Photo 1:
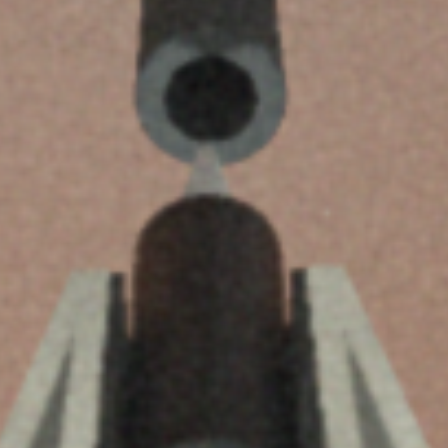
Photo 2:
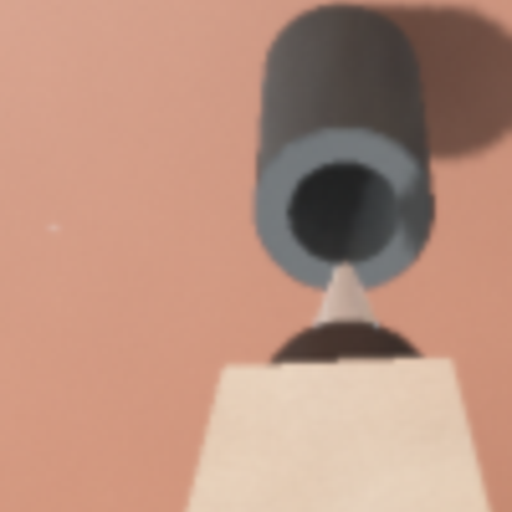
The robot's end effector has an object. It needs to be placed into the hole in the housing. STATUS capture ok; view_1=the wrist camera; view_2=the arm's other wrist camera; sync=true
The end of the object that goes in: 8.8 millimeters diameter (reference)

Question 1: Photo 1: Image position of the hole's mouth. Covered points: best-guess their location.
(210, 99)
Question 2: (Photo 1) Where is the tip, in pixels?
(206, 155)
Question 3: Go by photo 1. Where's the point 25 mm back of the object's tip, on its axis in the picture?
(208, 275)
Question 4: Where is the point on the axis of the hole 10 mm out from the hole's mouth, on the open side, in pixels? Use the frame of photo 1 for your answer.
(211, 138)
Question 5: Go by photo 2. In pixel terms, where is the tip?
(345, 273)
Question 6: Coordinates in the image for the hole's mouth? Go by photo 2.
(344, 213)
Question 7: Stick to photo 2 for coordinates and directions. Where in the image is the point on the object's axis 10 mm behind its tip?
(346, 326)
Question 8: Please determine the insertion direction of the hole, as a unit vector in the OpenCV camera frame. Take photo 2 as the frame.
[-0.04, -0.50, 0.87]
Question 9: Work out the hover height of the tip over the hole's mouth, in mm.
13.9
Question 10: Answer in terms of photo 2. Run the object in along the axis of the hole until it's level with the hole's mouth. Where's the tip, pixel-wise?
(343, 207)
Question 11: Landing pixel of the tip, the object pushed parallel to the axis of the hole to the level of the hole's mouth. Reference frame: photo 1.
(205, 100)
